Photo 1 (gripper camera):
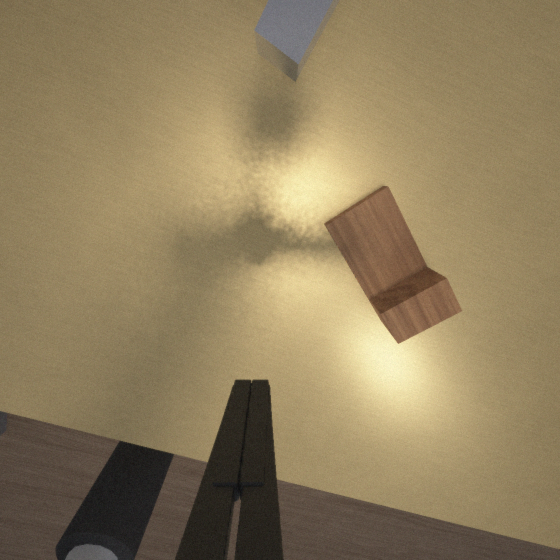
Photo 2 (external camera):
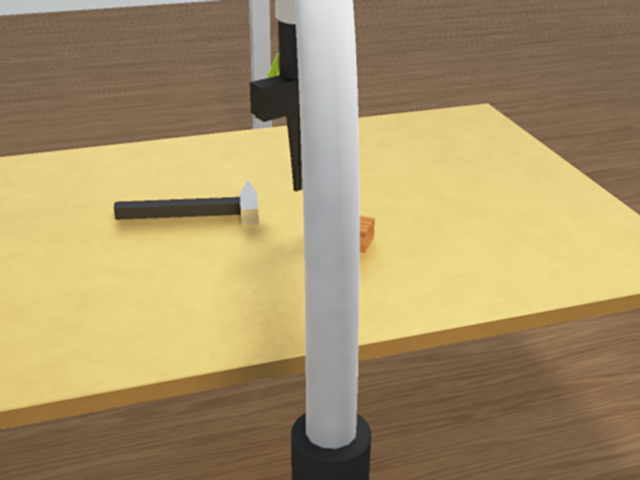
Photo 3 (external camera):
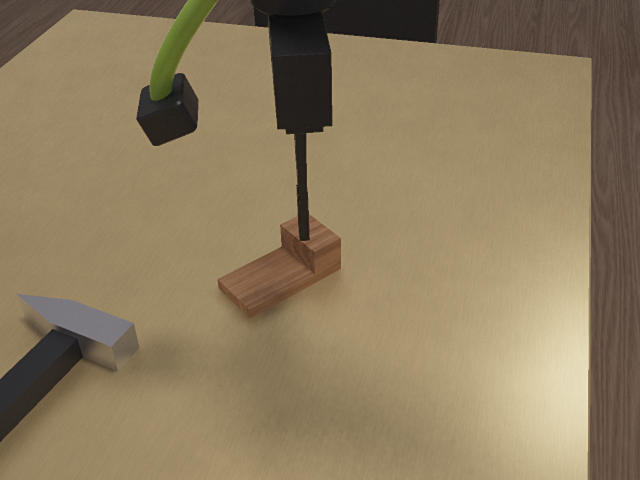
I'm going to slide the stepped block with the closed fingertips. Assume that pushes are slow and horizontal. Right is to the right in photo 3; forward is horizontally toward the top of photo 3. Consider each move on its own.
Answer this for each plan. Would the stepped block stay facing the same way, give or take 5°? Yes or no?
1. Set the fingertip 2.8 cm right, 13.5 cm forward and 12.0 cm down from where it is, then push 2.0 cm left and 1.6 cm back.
Yes
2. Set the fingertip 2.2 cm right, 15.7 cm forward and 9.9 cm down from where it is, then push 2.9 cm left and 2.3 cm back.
No
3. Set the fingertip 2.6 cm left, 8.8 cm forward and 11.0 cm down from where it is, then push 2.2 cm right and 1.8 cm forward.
Yes
